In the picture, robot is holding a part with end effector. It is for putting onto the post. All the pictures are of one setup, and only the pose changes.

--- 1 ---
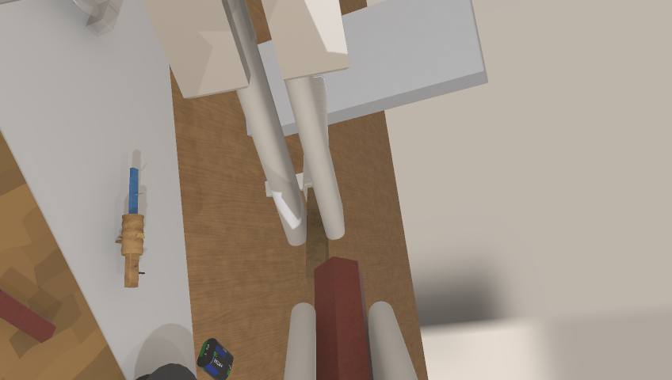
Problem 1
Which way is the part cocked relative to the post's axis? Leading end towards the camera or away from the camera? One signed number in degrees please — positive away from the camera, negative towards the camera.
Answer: -2.7
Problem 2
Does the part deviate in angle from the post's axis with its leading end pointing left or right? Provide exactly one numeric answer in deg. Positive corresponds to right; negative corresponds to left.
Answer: -0.2
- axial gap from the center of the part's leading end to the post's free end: 2 mm

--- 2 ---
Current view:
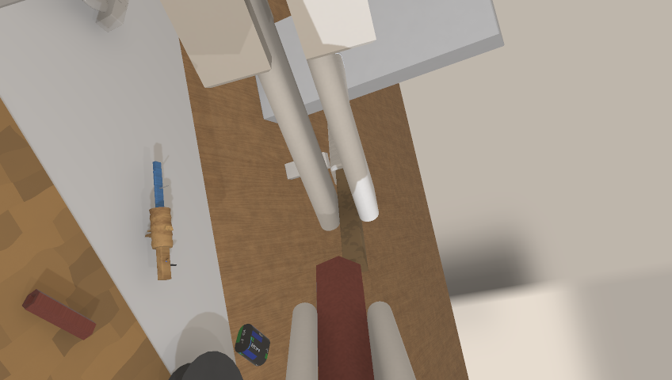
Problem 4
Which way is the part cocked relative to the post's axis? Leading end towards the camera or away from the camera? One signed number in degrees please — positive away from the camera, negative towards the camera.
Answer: 0.0
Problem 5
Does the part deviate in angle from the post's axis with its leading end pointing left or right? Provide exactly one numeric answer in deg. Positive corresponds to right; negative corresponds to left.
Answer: 0.0
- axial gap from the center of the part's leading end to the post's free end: 1 mm
